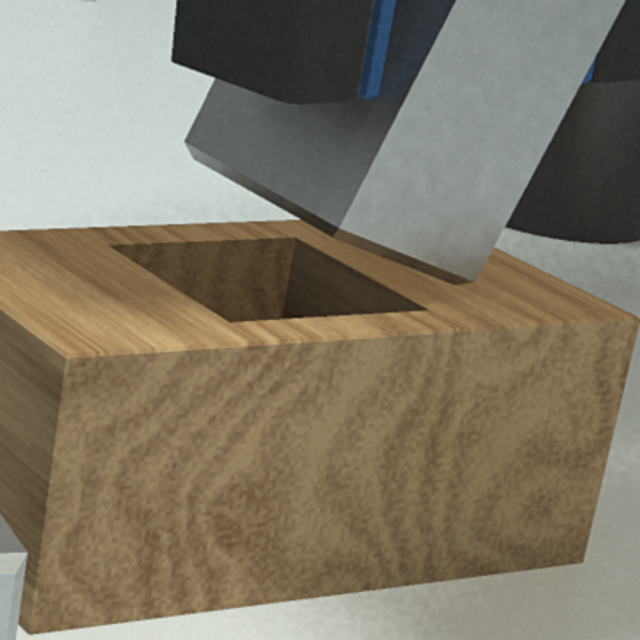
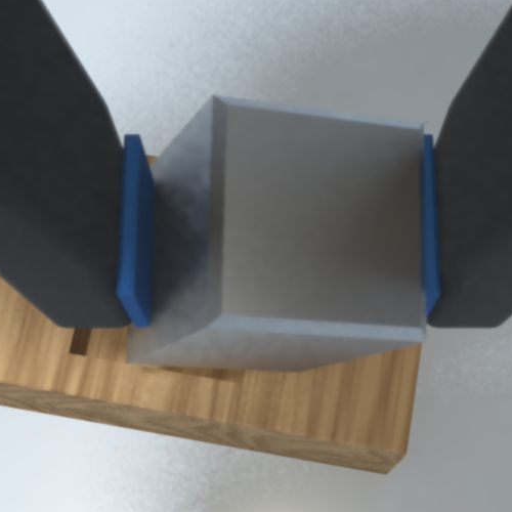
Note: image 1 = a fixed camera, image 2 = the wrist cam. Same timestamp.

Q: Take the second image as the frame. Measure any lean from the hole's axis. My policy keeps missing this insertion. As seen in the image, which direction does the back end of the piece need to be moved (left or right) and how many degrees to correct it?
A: Left, 17 degrees

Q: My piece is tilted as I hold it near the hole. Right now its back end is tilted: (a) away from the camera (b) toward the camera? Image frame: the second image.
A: b

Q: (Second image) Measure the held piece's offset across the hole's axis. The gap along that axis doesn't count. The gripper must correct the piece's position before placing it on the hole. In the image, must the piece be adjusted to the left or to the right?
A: To the left

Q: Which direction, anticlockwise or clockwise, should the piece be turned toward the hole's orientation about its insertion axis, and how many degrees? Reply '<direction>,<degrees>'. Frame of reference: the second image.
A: clockwise,10

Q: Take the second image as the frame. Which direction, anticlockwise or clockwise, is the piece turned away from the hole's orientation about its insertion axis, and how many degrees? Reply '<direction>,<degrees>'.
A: anticlockwise,10

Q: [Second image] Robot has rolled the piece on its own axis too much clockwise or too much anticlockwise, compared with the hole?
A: anticlockwise

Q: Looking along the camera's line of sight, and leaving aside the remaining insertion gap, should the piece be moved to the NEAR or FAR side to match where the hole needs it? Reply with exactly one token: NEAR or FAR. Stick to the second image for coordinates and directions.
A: FAR
